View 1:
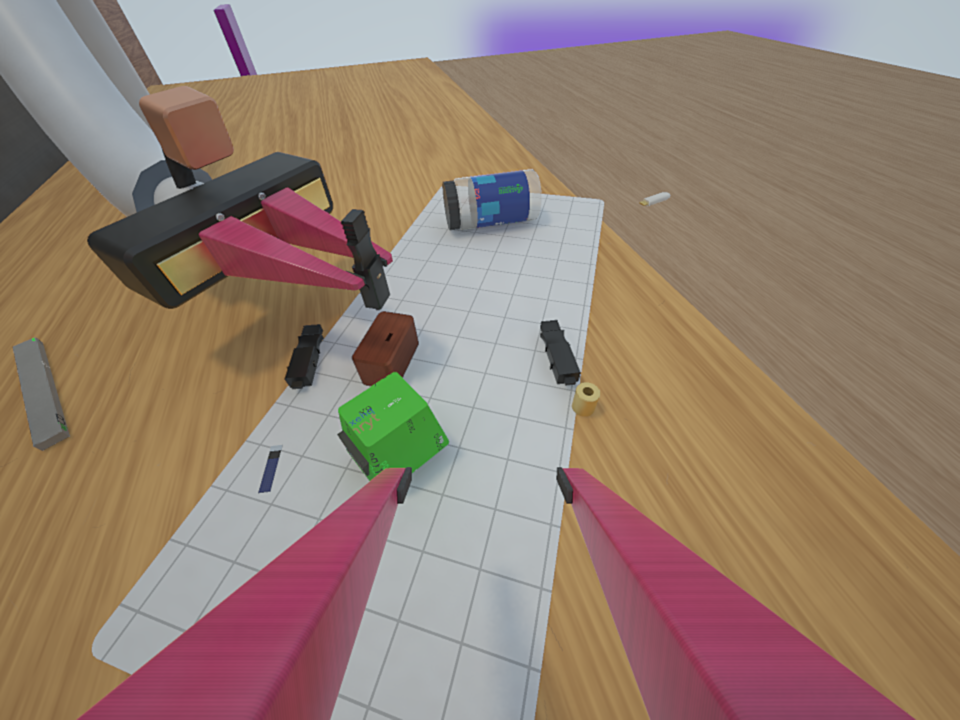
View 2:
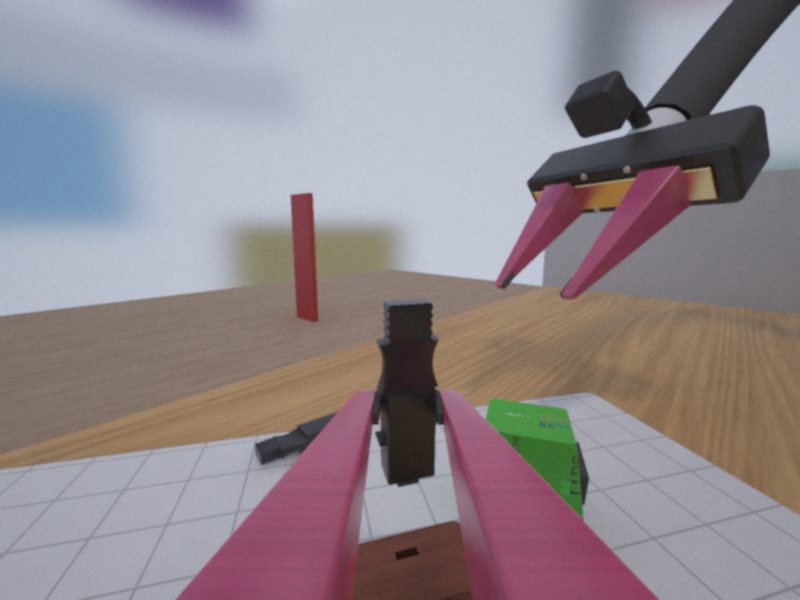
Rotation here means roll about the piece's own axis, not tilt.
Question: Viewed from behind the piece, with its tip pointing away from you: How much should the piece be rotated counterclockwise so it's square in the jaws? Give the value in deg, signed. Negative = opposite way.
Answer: -16

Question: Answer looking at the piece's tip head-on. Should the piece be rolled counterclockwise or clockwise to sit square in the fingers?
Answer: Counterclockwise

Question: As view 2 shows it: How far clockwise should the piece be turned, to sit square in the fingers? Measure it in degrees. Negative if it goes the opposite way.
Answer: 16
